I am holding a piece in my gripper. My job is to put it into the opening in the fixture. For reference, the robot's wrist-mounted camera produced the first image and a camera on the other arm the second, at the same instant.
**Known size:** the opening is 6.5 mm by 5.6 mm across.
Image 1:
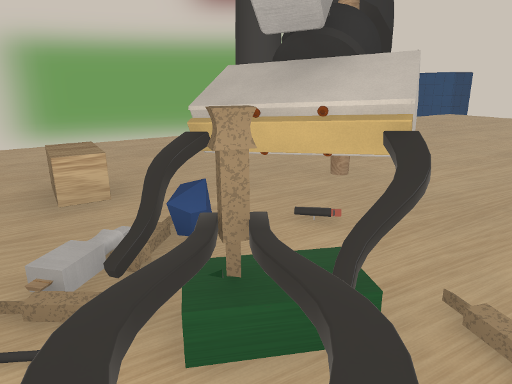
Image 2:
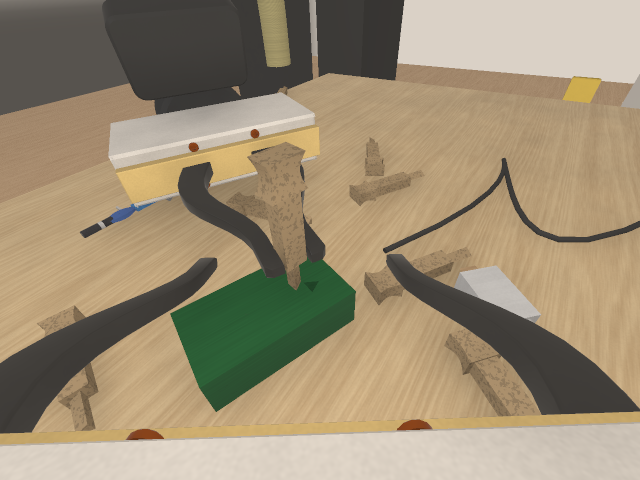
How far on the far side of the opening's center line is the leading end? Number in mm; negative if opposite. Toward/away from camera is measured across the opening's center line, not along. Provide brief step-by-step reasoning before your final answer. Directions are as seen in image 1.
Image 1: leading end at [235, 274], opening at [217, 274]
Image 2: leading end at [295, 285], opening at [311, 285]
Let g be the gap along the axis, d the offset away from image 1's camera, and s the offset to the right in image 1
s ≈ 6.1 mm
In image 1 it looks -0.6 mm out along the axis: 0.88 g + 0.48 d - 0.01 s = -0.6
In image 2 it looks 0.5 mm out along the axis: 0.65 g - 0.68 d - 0.33 s = 0.5
Solving: g = 0.9 mm, d = -2.8 mm
Final answer: -2.8
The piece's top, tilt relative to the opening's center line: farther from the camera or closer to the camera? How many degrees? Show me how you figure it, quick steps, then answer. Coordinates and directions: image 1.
If it were straight, the piece would be seen about 61° from end-on
It's seen about 61° from end-on
Its top leans 61 - 61 = 0°
Final answer: 0°
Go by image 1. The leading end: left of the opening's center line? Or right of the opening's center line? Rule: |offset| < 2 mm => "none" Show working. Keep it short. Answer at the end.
Leading end at [235, 274], opening at [217, 274]
Gap along the axis ≈ 0.9 mm
Pushed straight in, it lands at [235, 277]
Its miss has a component of 17.3 px right
Scale that way ≈ 2.85 px/mm
Offset = 17.3 / 2.85 = 6.1 mm
Final answer: right
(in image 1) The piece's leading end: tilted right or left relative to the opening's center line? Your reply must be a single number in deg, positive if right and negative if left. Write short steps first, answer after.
Leading end at [235, 274]
50 mm back along its center line: [231, 130]
If it were straight, that would be at [231, 130]
The difference has a component of 0.0 px left
At about 3.21 px/mm, that's 0.0 / 3.21 = 0.0 mm
Its top leans asin(0.0 / 50) = 0° that way
Final answer: 0
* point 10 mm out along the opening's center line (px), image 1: [216, 248]
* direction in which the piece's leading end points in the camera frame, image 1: [0.01, 0.96, 0.28]
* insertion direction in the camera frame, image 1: [0.01, 0.96, 0.28]
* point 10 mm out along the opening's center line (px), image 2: [310, 268]
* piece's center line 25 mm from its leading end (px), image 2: [288, 239]
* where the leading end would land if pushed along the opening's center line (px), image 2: [295, 286]
